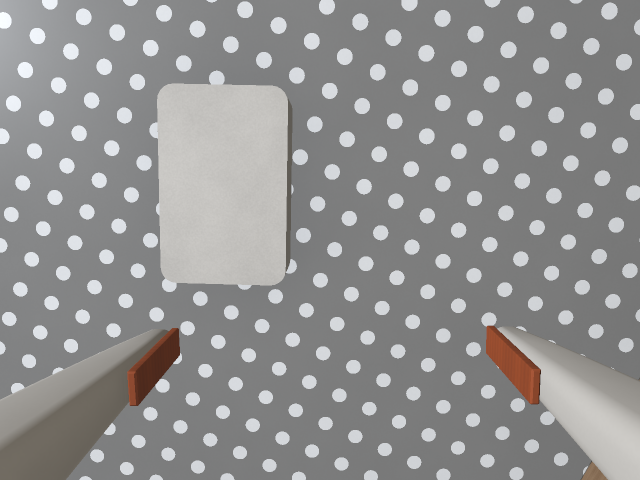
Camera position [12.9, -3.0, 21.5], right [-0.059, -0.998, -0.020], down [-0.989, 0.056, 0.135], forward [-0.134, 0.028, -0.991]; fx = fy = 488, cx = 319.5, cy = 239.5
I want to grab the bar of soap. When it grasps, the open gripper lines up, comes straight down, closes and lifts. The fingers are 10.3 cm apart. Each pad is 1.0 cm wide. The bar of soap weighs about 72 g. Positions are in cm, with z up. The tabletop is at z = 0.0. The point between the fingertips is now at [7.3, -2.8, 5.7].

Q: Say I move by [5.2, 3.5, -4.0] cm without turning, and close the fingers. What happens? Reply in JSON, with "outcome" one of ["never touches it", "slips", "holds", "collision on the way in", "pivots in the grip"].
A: {"outcome": "holds"}

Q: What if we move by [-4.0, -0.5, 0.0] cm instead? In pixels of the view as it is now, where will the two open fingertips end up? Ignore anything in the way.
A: [206, 450] and [503, 449]

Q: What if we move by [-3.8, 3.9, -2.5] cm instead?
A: [111, 416] and [369, 415]

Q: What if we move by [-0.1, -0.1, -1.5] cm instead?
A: [194, 331] and [474, 328]
